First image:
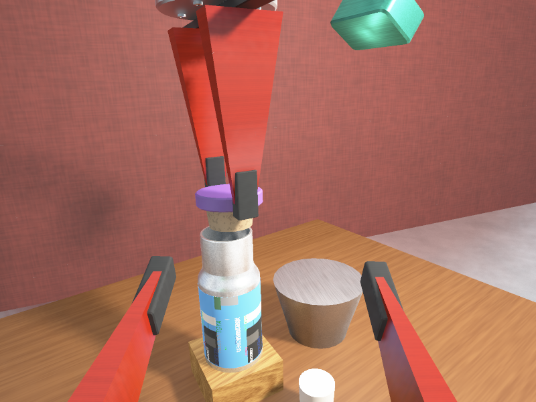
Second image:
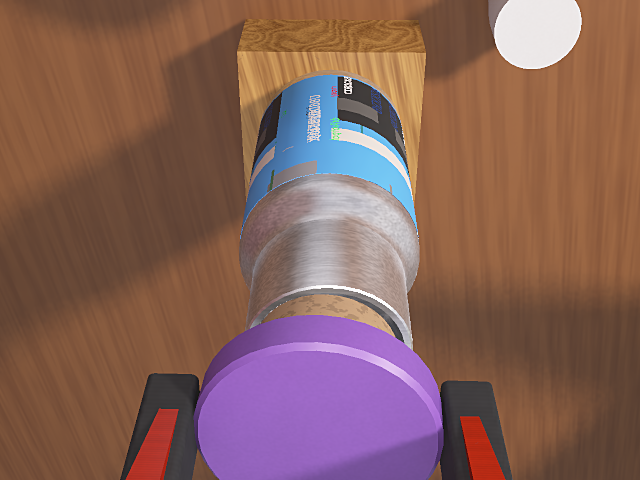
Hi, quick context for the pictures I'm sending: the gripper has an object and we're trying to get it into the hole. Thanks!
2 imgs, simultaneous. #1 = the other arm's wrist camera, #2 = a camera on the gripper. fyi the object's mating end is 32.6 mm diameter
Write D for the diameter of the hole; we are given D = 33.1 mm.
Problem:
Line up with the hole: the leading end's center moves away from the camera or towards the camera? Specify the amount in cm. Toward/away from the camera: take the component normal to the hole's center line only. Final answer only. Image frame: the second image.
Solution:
0.4 cm away
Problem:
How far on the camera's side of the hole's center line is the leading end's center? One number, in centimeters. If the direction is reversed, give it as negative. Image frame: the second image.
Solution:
0.4
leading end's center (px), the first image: (230, 224)
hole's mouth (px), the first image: (226, 231)
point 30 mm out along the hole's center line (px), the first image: (223, 190)
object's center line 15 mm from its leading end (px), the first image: (229, 204)
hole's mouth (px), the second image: (327, 353)
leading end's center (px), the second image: (325, 352)
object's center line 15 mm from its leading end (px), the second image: (320, 404)
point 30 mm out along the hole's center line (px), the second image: (326, 465)
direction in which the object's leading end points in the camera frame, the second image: [0.07, -0.54, 0.84]
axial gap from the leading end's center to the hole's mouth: 0.4 cm
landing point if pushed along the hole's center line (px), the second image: (325, 339)
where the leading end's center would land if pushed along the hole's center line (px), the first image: (231, 230)
